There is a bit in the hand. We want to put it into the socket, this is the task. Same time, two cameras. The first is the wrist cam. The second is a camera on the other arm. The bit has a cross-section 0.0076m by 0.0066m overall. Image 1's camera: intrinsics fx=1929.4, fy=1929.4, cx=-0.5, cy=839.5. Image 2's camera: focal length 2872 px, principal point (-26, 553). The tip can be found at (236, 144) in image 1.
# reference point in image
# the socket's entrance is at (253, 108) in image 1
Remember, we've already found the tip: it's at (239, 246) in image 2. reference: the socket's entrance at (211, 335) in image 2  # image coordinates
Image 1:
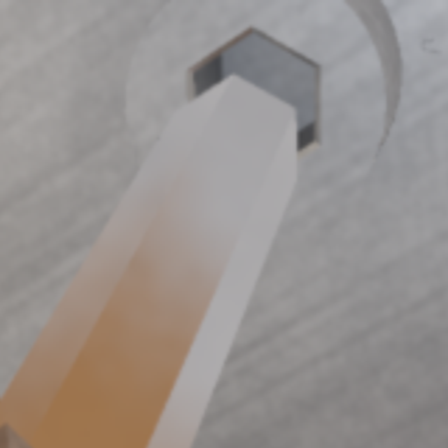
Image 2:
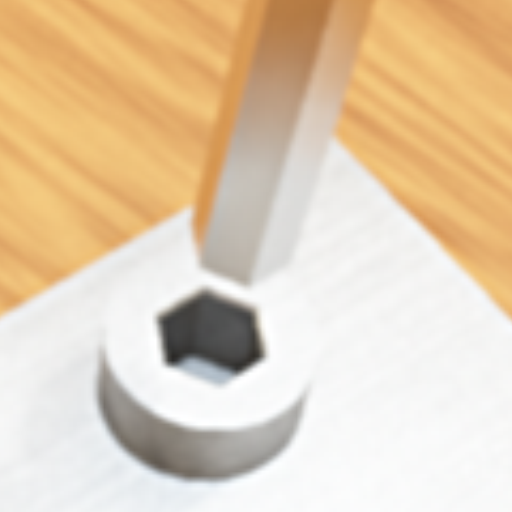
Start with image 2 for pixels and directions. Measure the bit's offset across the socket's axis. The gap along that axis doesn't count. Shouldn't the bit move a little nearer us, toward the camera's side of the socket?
Yes
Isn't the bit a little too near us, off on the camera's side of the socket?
No
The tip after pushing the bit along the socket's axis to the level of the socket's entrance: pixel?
(223, 330)
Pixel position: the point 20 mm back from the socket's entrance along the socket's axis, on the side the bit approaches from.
(244, 164)
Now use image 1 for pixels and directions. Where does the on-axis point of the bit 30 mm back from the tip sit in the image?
(130, 357)
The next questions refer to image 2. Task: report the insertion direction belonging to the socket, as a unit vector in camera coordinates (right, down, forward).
[-0.03, 0.49, 0.87]
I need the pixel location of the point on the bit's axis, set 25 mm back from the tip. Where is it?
(303, 23)
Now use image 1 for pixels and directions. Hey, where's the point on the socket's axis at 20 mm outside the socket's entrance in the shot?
(183, 200)
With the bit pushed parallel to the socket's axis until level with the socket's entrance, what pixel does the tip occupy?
(268, 100)
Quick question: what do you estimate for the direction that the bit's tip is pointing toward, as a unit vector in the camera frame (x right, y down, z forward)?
[0.24, -0.58, 0.78]
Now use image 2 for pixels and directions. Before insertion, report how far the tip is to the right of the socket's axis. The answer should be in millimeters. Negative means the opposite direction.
0.8
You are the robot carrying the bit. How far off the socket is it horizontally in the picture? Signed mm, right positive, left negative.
+0.8 mm
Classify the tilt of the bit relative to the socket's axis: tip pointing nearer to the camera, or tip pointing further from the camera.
further
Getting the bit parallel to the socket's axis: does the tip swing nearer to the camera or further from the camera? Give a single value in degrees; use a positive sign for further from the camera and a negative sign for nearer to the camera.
-2
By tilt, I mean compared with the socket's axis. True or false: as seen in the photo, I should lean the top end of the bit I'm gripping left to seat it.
True
